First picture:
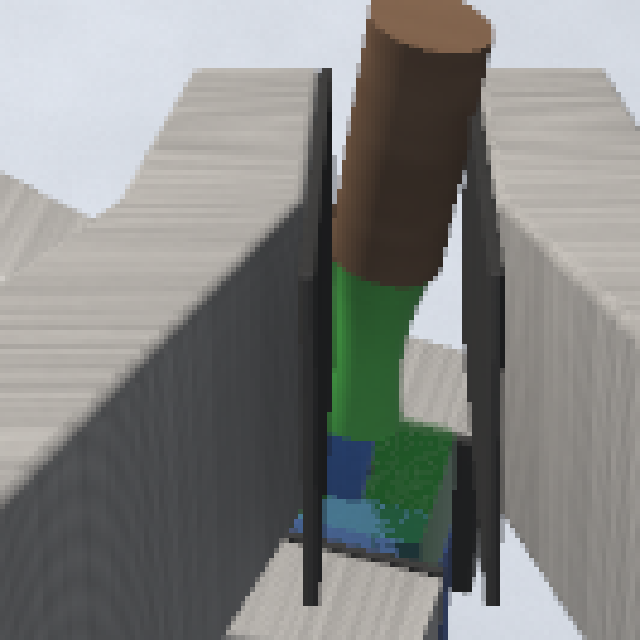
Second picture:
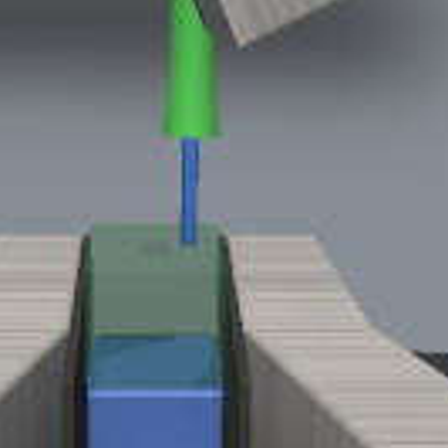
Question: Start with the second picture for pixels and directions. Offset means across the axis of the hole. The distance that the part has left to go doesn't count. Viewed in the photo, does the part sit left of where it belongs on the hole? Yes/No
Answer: No

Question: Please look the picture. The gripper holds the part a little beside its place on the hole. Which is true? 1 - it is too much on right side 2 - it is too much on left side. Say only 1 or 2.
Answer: 1

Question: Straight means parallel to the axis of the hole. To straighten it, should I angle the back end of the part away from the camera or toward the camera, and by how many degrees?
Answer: Toward the camera, 7.9 degrees
